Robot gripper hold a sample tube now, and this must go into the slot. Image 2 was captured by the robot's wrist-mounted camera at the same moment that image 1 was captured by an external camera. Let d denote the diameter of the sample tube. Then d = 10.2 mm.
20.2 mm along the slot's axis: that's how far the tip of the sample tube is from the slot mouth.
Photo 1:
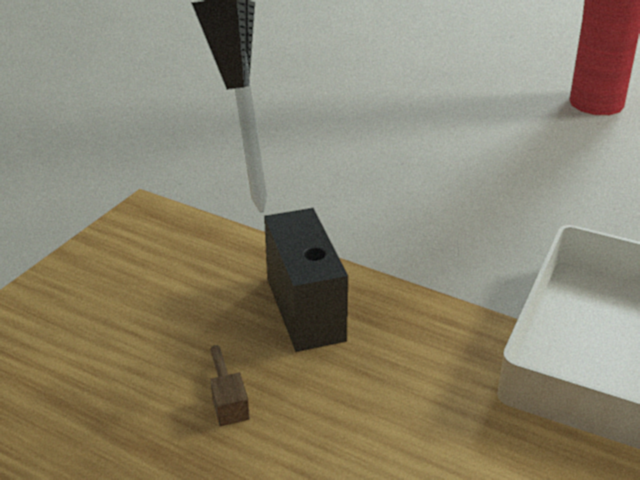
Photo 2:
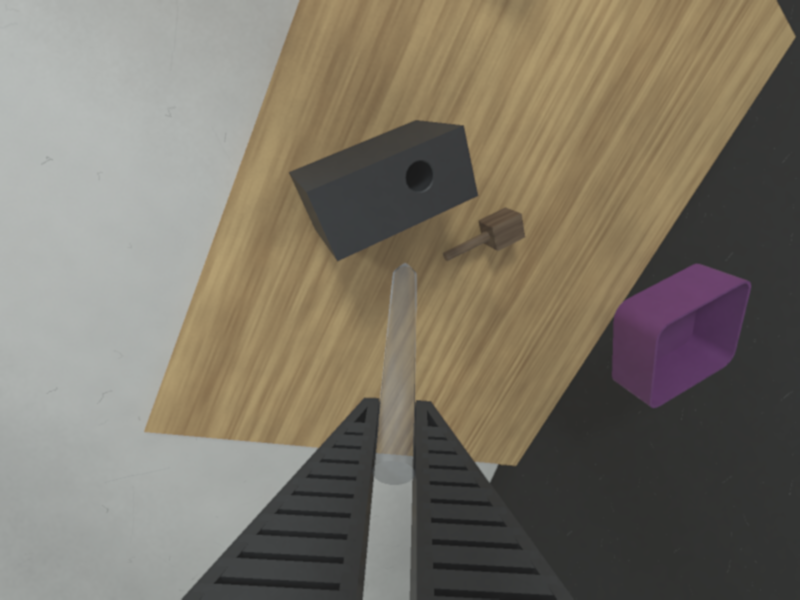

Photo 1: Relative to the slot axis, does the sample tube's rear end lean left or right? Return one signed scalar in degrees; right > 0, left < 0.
-6

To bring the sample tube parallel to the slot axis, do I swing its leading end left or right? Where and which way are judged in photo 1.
Left

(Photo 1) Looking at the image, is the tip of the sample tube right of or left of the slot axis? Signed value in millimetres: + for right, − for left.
-32.5

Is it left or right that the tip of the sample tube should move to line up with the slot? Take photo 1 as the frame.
Right

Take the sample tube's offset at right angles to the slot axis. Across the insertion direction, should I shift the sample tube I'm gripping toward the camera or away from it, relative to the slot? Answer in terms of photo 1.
I should shift it toward the camera.

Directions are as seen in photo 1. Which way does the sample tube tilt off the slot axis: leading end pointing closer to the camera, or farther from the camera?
Closer

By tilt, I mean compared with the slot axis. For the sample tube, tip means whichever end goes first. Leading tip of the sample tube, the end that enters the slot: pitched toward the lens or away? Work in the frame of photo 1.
Toward the lens
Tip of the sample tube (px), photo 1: (261, 212)
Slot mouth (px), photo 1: (314, 253)
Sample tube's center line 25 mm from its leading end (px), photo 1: (255, 172)
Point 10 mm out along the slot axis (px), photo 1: (314, 240)
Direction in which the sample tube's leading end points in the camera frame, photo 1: [0.13, 0.97, 0.20]
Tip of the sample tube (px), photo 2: (405, 265)
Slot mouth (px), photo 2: (420, 176)
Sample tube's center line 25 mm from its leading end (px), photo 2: (403, 298)
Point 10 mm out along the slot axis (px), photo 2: (429, 180)
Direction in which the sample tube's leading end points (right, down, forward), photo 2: [0.03, -0.57, 0.82]
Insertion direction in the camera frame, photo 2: [-0.38, -0.41, 0.83]
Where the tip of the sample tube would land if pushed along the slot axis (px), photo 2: (389, 251)
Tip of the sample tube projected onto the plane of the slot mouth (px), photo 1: (262, 238)

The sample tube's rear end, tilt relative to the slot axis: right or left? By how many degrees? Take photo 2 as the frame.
24 deg left
